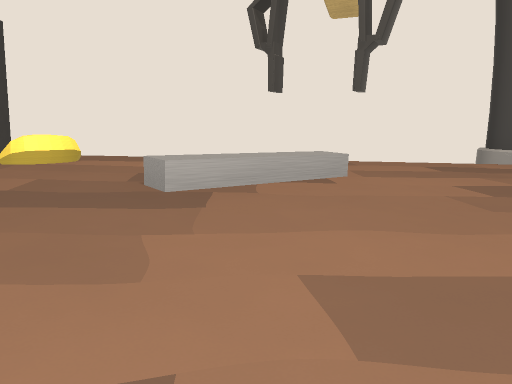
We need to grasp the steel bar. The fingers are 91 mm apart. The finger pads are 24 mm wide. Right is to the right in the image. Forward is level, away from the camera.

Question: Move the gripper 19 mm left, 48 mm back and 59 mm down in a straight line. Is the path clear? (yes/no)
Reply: yes
